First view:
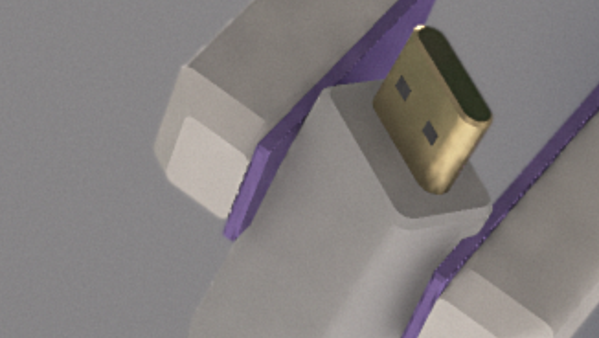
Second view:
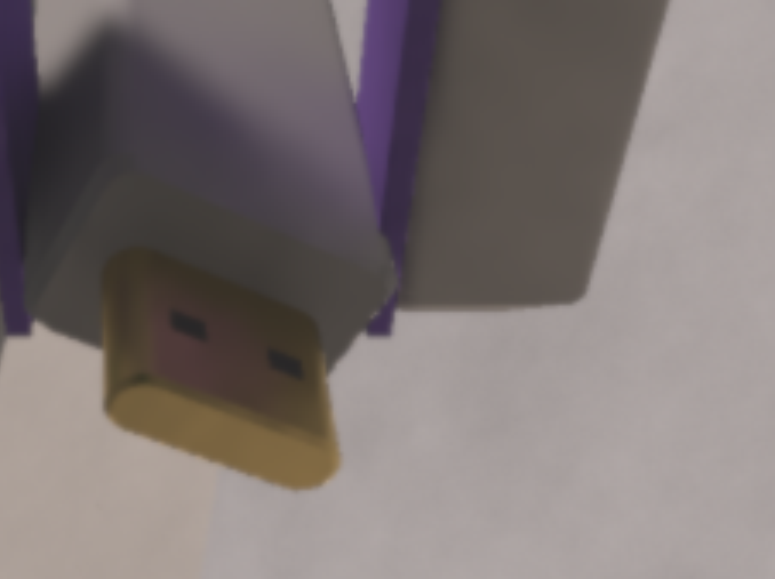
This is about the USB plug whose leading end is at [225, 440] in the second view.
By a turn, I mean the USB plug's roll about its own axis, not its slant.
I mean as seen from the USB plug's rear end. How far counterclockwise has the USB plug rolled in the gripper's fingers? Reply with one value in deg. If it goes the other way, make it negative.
+29
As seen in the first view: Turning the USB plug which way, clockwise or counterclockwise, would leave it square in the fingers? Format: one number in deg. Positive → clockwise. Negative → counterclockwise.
-29
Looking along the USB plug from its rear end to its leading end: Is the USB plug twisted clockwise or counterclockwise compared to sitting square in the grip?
counterclockwise
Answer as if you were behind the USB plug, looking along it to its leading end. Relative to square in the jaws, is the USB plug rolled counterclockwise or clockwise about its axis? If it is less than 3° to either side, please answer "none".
counterclockwise
